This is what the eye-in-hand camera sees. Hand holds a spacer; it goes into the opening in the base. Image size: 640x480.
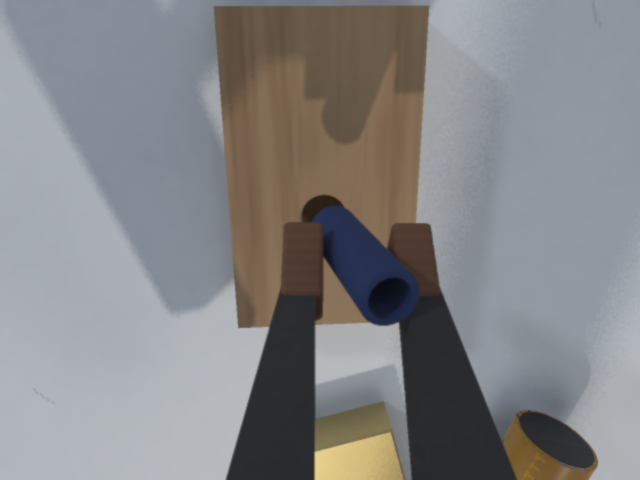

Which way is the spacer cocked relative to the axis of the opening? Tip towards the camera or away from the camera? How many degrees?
4 deg towards
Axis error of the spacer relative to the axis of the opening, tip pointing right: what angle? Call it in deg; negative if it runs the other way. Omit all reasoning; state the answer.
-10
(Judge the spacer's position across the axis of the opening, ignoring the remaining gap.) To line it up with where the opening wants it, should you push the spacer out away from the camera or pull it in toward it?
Push out
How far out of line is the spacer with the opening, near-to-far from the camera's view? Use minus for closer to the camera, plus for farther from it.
-3.2 mm
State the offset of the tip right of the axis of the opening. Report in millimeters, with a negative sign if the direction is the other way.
1.4
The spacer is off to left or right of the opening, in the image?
Right
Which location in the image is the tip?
(333, 228)
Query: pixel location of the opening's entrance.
(324, 216)
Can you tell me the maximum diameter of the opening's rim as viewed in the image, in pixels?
45
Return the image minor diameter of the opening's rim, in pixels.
42
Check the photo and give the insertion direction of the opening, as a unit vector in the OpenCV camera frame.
[-0.07, -0.36, 0.93]
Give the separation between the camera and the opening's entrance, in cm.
12.8 cm
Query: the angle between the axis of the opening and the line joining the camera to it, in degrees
19
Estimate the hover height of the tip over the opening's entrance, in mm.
18.4
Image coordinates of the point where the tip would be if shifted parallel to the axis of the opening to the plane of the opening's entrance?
(326, 203)
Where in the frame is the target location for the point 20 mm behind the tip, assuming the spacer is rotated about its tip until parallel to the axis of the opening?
(343, 266)
